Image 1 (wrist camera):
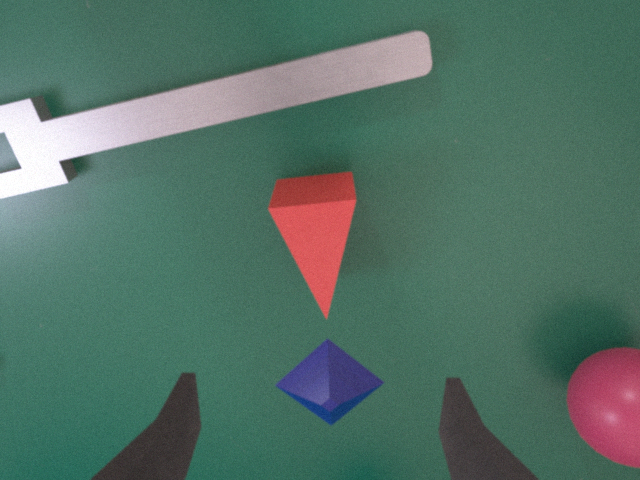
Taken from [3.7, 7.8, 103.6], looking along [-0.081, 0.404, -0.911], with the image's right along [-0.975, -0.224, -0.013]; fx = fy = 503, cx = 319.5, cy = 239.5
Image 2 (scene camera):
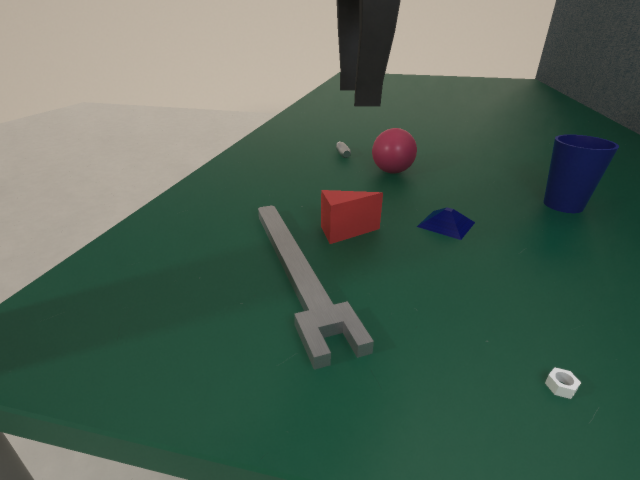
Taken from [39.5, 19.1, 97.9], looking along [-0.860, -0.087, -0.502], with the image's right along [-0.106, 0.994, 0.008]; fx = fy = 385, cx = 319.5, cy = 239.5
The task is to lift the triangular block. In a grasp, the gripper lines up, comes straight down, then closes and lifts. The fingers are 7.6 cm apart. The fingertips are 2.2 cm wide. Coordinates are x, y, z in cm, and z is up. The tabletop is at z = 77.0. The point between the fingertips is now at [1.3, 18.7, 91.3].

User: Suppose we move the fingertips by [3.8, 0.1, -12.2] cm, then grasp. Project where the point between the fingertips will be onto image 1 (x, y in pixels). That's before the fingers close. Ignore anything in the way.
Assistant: [252, 229]

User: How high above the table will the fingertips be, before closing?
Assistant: 2.2 cm

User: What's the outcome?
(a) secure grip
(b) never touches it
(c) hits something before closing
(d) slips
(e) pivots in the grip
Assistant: c

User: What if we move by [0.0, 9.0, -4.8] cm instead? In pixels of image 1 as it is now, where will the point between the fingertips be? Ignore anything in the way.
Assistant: [278, 474]
